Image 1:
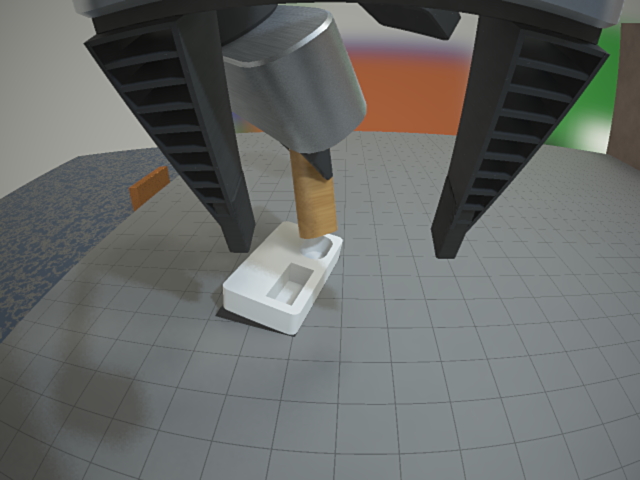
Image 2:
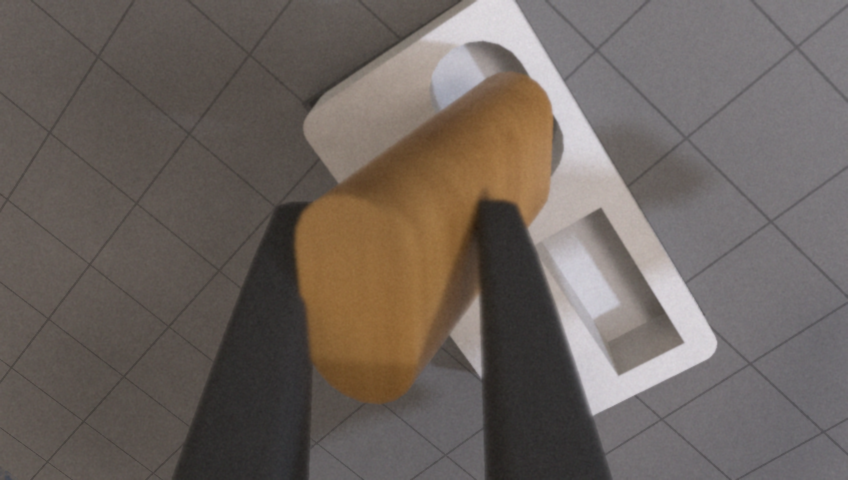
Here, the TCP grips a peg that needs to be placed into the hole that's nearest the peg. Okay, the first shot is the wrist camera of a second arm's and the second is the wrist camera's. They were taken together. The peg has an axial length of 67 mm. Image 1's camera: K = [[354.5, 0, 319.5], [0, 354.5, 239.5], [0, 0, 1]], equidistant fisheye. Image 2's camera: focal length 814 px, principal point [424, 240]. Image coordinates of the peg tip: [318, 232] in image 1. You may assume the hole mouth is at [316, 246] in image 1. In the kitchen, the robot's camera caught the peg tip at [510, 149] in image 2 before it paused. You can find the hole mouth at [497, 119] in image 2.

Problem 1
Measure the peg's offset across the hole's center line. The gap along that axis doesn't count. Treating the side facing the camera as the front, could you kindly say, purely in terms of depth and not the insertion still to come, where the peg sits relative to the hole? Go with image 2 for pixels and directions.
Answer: Behind it
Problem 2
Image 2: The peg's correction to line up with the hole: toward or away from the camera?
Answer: Toward
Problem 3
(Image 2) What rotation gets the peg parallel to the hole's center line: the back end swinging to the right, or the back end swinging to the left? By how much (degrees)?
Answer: 20° right
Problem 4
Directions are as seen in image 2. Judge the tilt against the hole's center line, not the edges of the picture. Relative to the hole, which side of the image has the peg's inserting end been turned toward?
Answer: Right
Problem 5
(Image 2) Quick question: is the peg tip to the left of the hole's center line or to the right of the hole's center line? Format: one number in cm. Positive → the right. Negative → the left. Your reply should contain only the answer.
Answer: 0.18
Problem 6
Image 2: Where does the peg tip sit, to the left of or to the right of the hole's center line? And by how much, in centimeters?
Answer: 0.18 cm right
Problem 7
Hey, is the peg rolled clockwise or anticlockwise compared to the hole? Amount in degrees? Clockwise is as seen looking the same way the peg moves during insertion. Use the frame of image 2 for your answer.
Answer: 33° clockwise
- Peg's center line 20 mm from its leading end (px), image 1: [315, 206]
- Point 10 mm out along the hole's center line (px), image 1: [318, 235]
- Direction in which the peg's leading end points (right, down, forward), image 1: [0.10, 0.95, 0.30]
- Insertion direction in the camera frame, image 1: [-0.15, 0.84, 0.52]
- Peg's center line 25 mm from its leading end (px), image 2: [466, 193]
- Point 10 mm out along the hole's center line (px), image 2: [498, 132]
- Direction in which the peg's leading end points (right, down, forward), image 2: [0.39, -0.40, 0.83]
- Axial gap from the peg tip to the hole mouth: 1.42 cm
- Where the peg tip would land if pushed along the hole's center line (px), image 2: [507, 130]
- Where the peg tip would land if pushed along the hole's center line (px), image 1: [315, 248]
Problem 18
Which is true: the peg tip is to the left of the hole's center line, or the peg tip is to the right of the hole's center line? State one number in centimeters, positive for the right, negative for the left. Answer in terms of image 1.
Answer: -0.02
